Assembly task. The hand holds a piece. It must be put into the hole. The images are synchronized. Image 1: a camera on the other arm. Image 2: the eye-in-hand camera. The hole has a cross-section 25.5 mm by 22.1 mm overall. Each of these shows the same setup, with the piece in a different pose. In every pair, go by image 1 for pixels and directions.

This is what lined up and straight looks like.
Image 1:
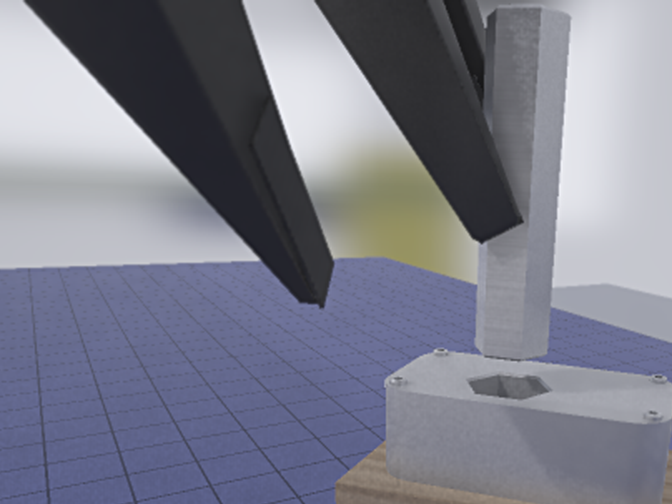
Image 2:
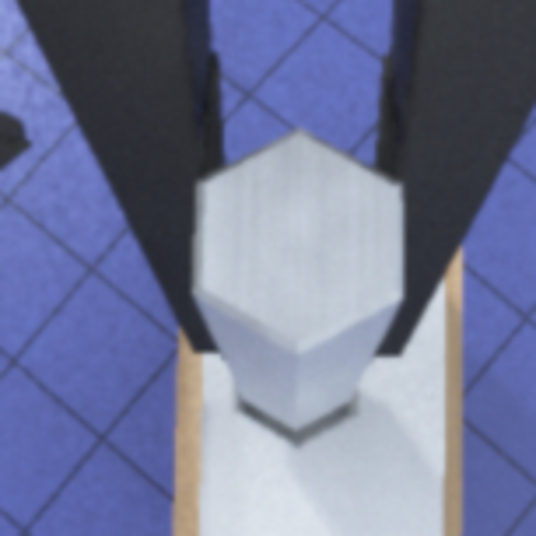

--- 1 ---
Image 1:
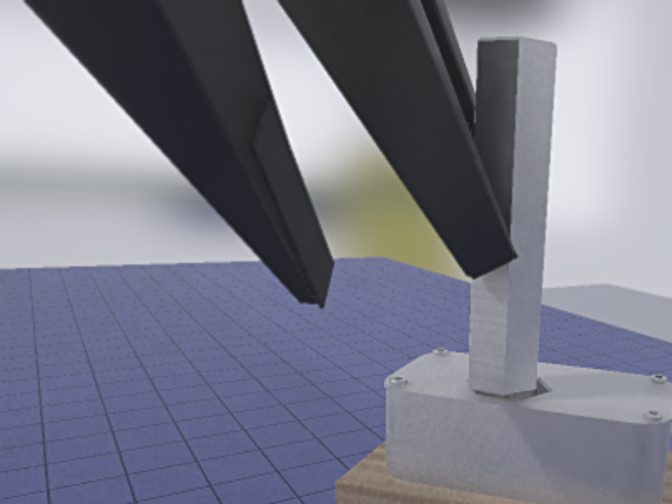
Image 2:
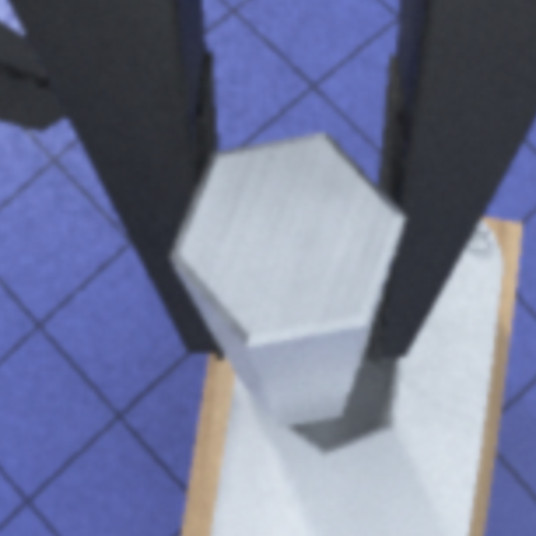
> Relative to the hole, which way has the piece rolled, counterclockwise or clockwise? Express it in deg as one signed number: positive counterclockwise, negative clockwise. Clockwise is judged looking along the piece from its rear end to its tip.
-11

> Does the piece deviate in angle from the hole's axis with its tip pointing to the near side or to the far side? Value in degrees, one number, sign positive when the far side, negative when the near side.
1

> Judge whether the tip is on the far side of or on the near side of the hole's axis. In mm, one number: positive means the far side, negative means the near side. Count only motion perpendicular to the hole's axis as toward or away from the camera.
-6

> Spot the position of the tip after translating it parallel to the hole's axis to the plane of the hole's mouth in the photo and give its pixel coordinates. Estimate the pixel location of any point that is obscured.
(501, 390)

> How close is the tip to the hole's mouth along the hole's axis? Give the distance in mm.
2 mm

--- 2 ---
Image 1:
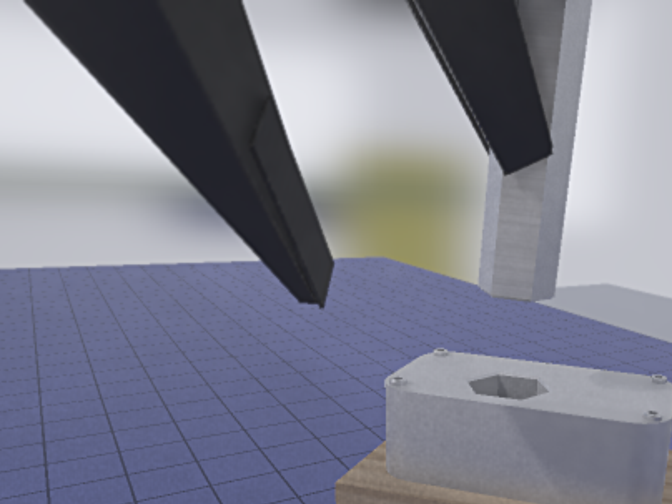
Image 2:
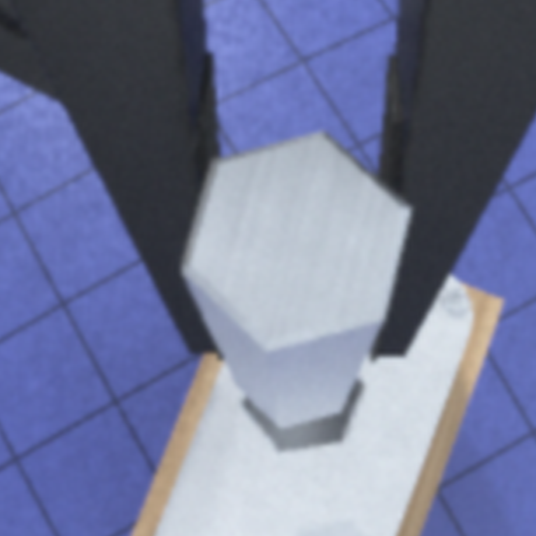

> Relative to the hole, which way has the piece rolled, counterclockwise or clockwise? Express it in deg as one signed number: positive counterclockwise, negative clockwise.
7

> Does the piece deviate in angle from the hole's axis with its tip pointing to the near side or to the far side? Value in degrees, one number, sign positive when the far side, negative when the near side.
1

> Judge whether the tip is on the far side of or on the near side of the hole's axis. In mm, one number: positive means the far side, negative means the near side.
-2

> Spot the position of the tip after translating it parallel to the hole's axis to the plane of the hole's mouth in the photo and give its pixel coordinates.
(510, 387)

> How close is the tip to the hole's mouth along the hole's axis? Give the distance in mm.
28 mm
